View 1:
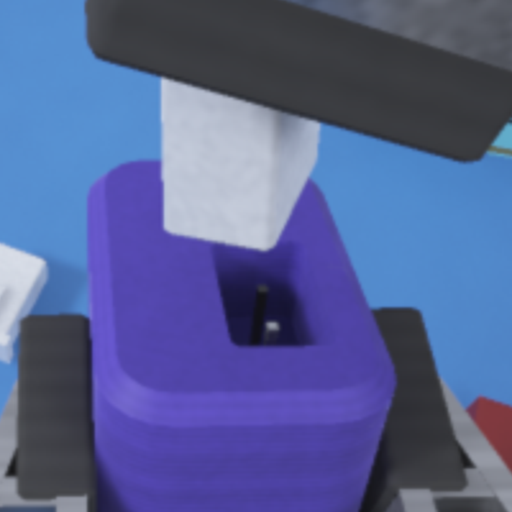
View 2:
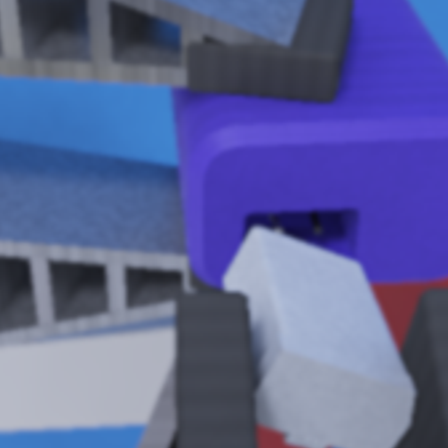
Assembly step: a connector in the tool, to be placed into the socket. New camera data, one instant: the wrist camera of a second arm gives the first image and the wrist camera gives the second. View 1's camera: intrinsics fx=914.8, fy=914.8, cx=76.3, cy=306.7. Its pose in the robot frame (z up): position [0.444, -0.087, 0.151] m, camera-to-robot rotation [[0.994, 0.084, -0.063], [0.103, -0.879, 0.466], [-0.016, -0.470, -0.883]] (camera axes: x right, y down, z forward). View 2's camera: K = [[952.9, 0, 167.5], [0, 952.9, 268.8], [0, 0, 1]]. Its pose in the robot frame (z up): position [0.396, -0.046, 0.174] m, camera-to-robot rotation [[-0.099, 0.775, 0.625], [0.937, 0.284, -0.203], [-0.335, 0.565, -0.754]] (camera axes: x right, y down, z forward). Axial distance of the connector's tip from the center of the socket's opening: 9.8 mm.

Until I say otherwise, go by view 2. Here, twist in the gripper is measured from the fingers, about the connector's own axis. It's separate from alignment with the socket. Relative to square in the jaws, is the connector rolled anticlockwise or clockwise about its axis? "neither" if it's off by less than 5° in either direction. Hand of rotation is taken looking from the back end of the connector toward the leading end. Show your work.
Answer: Across its leading end, its midline runs from [237, 253] to [344, 290]
Square in the fingers, that would run from [230, 275] to [352, 269]
So it's rolled about 25° clockwise
Answer: Clockwise
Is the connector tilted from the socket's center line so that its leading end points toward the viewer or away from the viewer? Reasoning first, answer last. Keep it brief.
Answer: If it were straight, the connector would be seen about 38° from end-on
It's seen about 35° from end-on
Its back end leans 38 - 35 = 3° toward the viewer, so its leading end points away from the viewer
Answer: Away
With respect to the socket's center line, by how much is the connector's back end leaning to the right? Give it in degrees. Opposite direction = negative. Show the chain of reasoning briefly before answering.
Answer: Leading end at [291, 272]
10 mm back along its center line: [312, 337]
If it were straight, that would be at [309, 343]
The difference has a component of 4.7 px to the right
At about 11.93 px/mm, that's 4.7 / 11.93 = 0.4 mm
Its back end leans asin(0.4 / 10) = 2° that way, so its leading end points to the left
Answer: 2
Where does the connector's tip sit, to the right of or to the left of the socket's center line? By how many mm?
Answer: Left, 1.6 mm
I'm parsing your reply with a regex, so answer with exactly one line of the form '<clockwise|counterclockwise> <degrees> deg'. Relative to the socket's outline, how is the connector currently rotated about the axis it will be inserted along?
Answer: clockwise 25 deg
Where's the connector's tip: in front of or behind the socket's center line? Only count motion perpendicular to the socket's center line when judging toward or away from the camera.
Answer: In front
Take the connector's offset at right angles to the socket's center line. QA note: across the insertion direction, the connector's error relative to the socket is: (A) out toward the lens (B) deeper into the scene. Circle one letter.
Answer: A
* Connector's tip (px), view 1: [243, 195]
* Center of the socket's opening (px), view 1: [270, 290]
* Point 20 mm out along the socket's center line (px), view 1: [312, 20]
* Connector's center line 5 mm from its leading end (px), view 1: [246, 123]
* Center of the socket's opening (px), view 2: [300, 239]
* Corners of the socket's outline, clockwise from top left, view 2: [244, 212], [361, 207], [354, 265], [242, 270]
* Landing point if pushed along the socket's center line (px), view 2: [277, 213]
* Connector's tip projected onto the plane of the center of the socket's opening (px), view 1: [228, 314]
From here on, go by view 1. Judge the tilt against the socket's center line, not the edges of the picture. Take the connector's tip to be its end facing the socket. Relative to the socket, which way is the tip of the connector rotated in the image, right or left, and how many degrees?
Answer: Right, 4 degrees
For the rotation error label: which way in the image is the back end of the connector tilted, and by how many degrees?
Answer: Left, 4°
